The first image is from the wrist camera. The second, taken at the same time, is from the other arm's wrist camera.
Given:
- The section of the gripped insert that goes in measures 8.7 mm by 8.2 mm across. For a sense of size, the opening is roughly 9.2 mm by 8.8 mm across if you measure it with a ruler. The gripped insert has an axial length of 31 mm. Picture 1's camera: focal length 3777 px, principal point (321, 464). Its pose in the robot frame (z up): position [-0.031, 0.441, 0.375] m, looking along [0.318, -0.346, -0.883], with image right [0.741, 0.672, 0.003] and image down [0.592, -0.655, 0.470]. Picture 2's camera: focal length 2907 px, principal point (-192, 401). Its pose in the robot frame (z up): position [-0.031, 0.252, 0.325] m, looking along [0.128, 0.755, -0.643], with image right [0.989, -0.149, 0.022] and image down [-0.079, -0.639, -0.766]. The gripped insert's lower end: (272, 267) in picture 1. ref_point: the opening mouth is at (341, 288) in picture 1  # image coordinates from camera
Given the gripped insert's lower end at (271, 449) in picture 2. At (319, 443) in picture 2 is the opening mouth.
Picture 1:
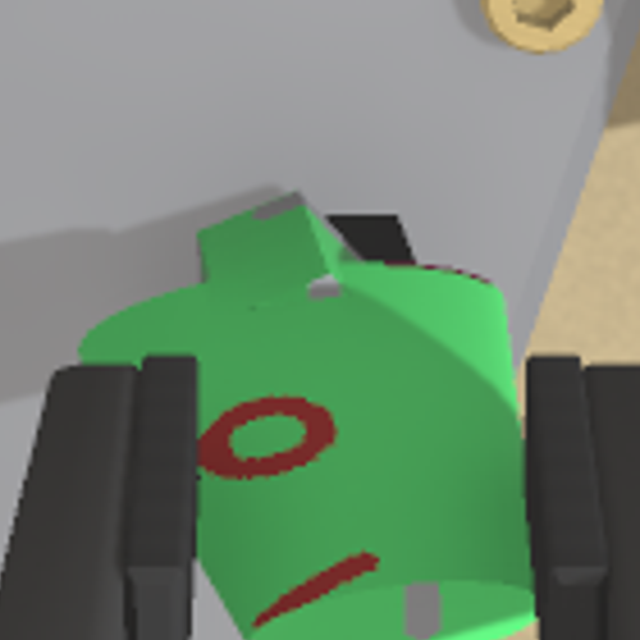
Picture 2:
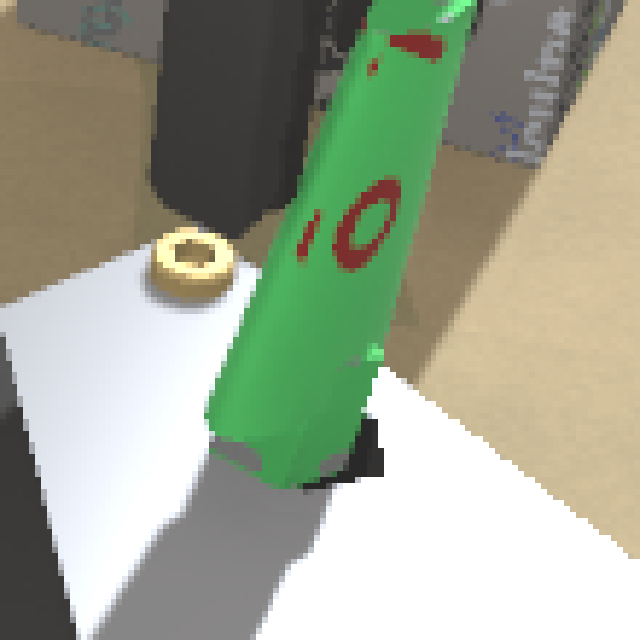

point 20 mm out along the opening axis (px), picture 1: (345, 479)
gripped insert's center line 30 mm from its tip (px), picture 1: (390, 605)
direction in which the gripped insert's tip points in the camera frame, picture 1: [-0.18, -0.52, 0.83]
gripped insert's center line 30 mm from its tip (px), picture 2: (417, 23)
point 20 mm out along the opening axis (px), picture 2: (366, 184)
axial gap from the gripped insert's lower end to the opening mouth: 1 mm
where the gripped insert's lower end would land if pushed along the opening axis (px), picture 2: (269, 460)
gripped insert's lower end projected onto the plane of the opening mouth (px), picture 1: (272, 260)
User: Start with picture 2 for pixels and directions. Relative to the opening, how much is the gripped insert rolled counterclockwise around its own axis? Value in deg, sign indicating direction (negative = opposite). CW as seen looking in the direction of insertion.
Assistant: 19
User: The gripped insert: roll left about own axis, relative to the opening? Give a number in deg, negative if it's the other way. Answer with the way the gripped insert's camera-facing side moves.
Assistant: -19
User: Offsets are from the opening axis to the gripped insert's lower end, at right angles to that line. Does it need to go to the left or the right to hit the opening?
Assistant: right
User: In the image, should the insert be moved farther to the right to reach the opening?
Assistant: Yes
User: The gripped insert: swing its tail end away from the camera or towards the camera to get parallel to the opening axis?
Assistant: towards
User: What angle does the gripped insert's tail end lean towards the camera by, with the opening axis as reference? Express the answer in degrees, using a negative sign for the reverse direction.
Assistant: -7
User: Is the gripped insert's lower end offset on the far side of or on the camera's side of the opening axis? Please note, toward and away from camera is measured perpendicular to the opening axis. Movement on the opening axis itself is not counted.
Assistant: camera's side
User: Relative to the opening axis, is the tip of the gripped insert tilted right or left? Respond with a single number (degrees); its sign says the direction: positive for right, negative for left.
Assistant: -8
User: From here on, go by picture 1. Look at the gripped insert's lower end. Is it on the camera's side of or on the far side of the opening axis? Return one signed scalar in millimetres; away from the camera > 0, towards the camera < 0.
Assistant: -2
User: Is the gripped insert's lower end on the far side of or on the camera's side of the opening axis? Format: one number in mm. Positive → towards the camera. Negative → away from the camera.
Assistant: 2
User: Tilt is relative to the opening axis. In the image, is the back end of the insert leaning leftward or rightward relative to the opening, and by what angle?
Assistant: Rightward, 10°
